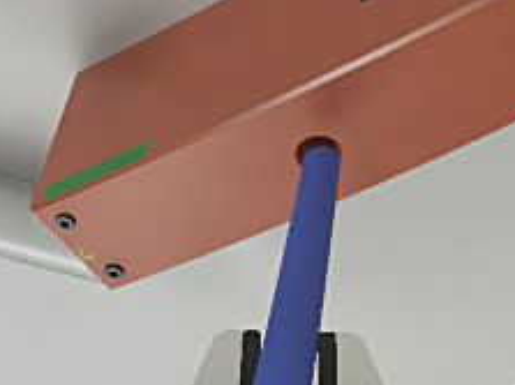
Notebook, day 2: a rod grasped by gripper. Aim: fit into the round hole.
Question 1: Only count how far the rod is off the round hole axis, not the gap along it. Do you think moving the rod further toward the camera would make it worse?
Yes

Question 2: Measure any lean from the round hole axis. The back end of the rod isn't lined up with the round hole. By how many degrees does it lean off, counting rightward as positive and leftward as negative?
-4°

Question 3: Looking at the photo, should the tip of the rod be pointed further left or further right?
It should be pointed further left.

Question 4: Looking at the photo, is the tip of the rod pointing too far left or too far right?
It's pointing too far right.

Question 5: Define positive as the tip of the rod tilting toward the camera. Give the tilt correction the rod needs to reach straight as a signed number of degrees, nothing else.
17

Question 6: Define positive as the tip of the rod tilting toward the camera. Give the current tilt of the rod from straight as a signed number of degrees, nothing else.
-17

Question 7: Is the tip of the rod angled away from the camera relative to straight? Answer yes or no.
yes
